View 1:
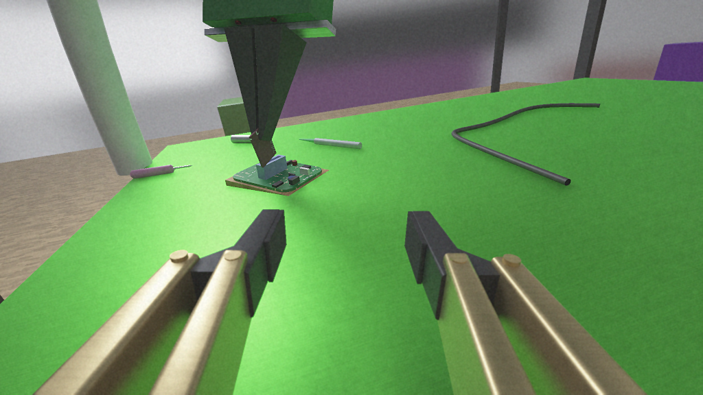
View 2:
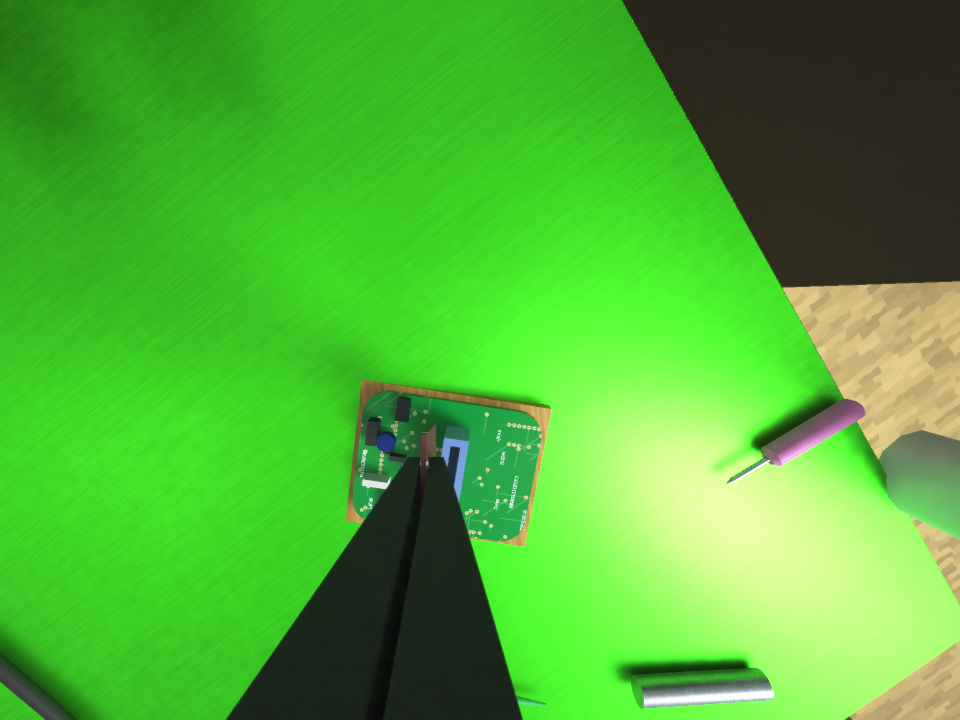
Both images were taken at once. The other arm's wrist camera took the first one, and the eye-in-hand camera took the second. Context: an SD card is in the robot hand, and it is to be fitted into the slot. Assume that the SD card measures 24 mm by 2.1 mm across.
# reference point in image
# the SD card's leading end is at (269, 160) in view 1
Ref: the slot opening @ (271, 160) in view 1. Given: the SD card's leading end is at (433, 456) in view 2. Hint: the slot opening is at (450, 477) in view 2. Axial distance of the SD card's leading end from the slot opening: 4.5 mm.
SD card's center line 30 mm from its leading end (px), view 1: (258, 131)
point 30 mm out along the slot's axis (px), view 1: (266, 129)
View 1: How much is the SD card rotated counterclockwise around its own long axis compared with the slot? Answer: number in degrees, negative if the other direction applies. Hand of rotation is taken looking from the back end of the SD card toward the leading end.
9
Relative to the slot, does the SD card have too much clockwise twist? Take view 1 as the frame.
No.
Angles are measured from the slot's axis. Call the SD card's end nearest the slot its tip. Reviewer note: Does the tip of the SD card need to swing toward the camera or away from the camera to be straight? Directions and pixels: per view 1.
The tip needs to swing 11° toward the camera.
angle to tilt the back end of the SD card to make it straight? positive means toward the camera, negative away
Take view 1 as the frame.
-11°
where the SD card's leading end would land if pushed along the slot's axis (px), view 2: (434, 451)
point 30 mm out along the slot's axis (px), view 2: (443, 526)
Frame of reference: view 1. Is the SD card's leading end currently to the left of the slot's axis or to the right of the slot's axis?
left
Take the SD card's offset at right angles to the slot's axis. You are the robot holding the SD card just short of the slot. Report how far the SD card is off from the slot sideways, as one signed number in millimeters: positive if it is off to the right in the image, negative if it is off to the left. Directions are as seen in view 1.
-1.7 mm
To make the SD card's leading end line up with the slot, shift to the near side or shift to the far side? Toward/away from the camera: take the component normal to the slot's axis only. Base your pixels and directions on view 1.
far side
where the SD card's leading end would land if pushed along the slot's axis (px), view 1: (270, 164)
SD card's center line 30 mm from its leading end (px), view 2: (424, 475)
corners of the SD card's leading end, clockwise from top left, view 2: (430, 423), (436, 423), (435, 490), (429, 490)
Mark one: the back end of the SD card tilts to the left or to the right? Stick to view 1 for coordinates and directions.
left
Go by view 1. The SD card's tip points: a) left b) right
b
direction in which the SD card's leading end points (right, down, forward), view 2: [-0.03, 0.11, 0.99]
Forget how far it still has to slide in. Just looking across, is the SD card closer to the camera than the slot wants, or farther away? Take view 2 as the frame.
closer
